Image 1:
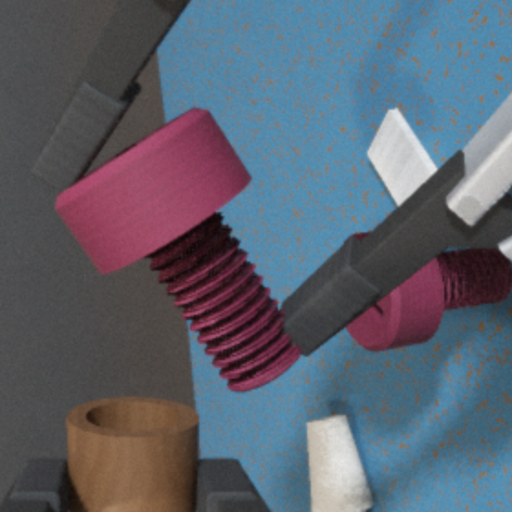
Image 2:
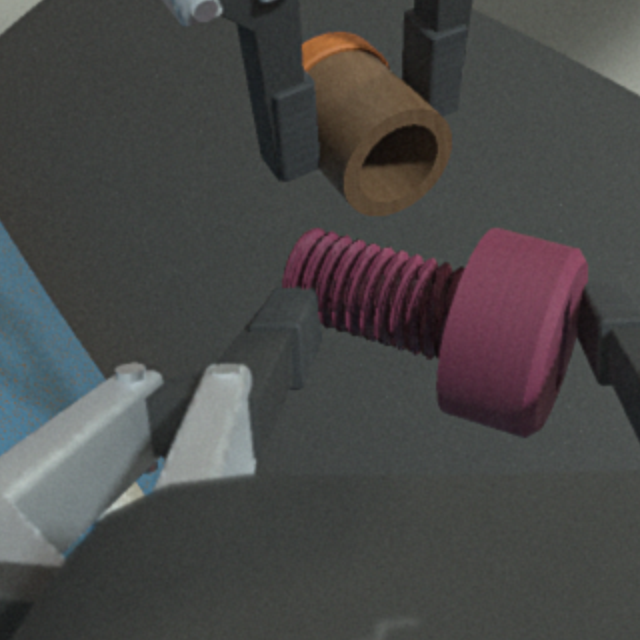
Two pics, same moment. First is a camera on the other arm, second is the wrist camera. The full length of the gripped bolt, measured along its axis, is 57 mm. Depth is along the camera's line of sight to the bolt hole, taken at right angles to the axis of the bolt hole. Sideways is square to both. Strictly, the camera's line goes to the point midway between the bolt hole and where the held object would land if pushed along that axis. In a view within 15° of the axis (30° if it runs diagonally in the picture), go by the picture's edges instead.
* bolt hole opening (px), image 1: (133,415)
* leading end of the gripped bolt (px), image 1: (266,367)
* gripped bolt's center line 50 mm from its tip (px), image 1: (143,177)
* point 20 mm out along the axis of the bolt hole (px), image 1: (133,323)
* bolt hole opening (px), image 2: (399,164)
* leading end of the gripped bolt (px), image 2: (303,272)
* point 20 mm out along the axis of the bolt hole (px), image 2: (450,216)
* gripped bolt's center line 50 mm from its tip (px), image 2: (529,337)
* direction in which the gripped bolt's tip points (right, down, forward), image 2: [-0.92, -0.26, 0.28]
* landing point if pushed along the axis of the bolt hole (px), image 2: (284,248)
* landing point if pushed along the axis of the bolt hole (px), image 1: (264,404)
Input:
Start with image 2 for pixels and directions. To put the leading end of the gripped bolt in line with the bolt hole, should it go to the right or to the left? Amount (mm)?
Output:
right, 31 mm
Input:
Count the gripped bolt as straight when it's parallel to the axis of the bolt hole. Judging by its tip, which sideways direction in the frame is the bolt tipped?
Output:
Left
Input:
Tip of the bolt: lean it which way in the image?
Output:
Right
